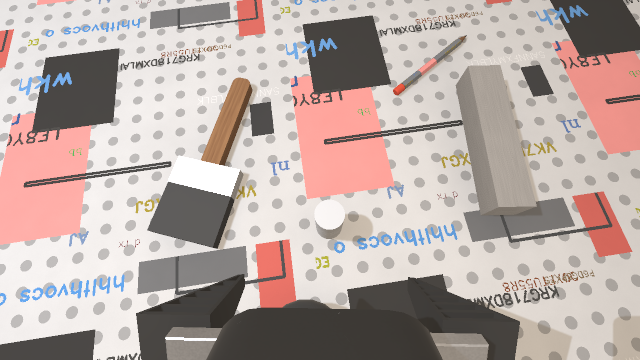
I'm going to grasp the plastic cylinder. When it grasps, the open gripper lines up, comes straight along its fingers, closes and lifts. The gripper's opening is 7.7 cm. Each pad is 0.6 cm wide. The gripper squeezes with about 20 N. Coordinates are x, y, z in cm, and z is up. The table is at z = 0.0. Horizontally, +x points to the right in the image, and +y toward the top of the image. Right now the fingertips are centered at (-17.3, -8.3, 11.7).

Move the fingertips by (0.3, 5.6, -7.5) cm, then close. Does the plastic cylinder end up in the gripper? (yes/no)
yes
